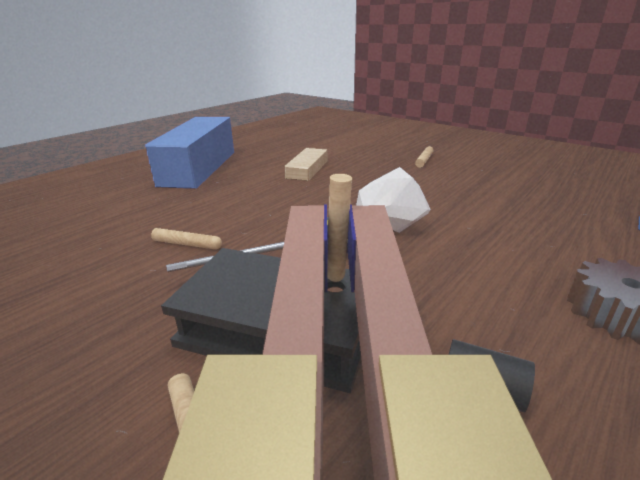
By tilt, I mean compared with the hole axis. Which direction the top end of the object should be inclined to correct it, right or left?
It should be inclined to the left.
